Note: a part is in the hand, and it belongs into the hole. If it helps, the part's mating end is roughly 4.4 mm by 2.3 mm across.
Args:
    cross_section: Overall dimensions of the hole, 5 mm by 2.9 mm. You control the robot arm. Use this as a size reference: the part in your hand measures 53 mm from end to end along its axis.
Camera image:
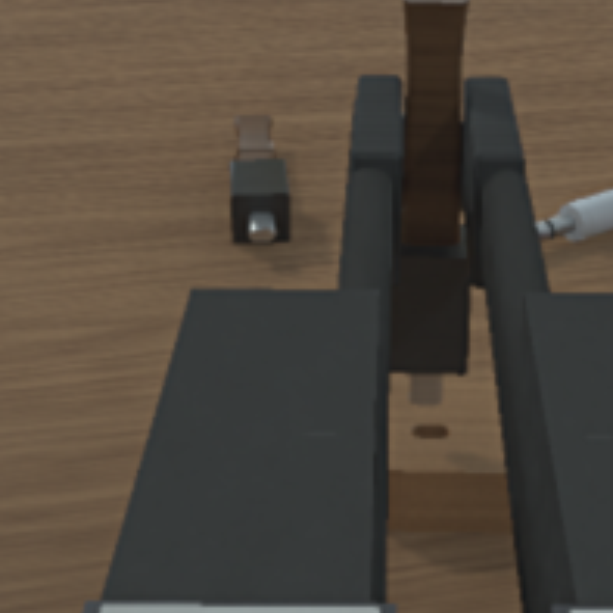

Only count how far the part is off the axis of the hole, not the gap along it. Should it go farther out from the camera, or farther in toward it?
Farther out from the camera, 1.2 mm.
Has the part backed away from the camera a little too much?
No
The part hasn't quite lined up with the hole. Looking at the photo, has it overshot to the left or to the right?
It has overshot to the left.
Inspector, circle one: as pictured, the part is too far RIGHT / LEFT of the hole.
Left
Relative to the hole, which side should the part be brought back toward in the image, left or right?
Right
